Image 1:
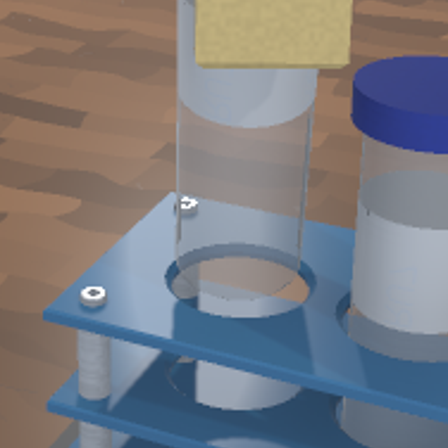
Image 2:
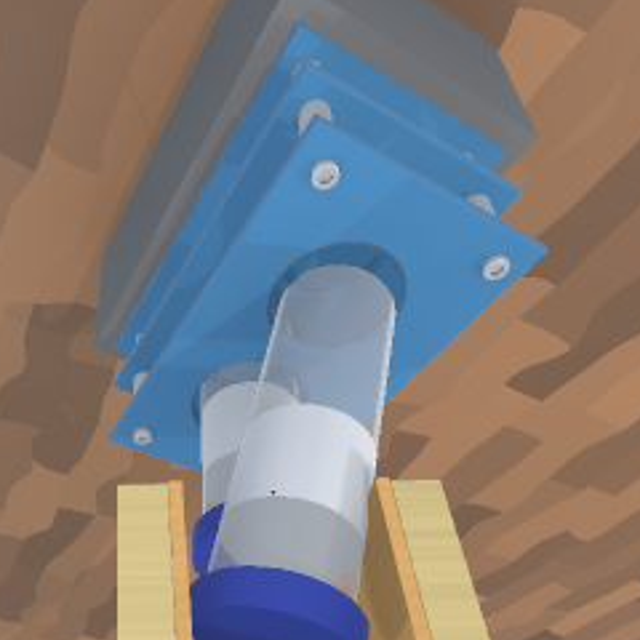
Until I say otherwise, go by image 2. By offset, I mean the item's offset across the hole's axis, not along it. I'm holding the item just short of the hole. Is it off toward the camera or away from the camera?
It's off toward the camera.
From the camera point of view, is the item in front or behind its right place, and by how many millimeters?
In front, 0.6 mm
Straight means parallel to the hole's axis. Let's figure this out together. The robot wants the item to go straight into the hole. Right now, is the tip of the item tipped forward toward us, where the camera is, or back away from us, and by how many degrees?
Back away from us, 5 degrees.
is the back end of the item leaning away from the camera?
no
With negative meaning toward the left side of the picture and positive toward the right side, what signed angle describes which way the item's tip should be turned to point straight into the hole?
-13°
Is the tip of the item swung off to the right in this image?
Yes.
